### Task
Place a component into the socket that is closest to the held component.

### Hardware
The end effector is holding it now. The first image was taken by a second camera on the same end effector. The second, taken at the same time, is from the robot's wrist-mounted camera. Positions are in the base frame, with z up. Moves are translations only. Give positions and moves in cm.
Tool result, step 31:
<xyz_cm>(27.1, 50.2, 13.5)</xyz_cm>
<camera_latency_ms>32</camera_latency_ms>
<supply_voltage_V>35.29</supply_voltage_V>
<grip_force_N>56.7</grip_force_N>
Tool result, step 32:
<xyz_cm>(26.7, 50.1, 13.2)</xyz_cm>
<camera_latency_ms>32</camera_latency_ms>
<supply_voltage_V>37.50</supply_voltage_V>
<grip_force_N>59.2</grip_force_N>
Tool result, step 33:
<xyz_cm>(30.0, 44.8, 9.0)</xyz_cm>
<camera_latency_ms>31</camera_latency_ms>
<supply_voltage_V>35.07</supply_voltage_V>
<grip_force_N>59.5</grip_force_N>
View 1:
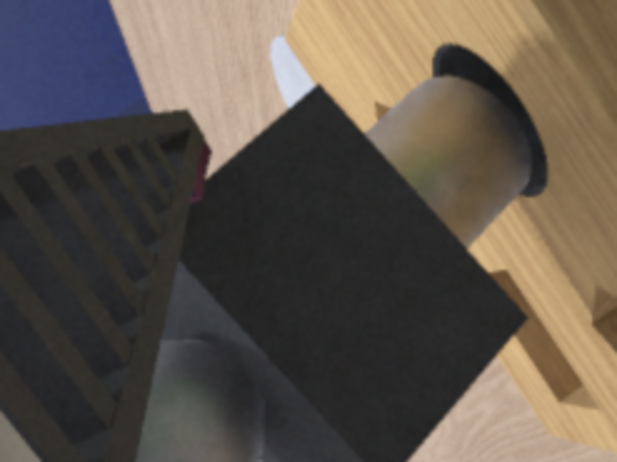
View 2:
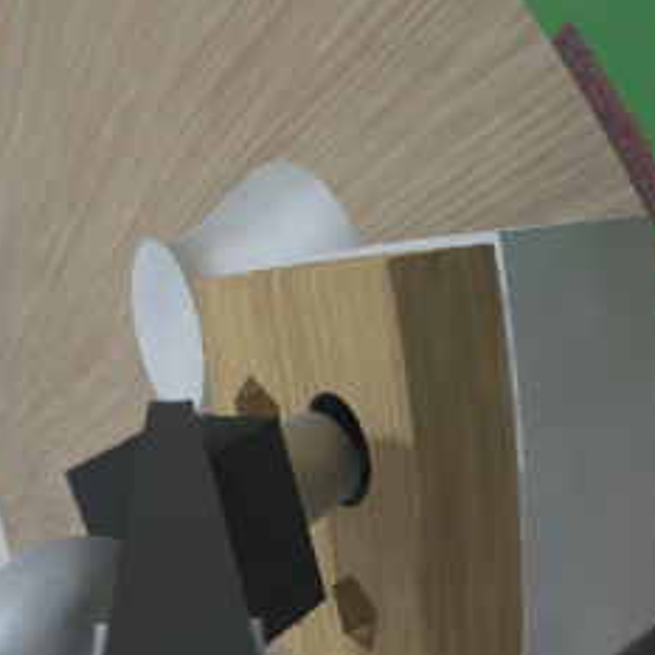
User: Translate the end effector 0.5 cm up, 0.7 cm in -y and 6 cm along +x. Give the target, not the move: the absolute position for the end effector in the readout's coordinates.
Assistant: (36.0, 44.1, 9.5)
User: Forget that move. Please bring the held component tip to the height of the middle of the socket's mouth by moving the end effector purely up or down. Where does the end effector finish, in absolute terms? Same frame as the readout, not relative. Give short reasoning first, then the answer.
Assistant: Now at (30.0, 44.8, 9.0)
Move by (0.0, 0.0, -0.3)
x: 30.0 + 0.0 = 30.0
y: 44.8 + 0.0 = 44.8
z: 9.0 - 0.3 = 8.7
=> (30.0, 44.8, 8.7)
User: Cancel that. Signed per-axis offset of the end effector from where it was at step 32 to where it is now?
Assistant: (3.3, -5.3, -4.2)
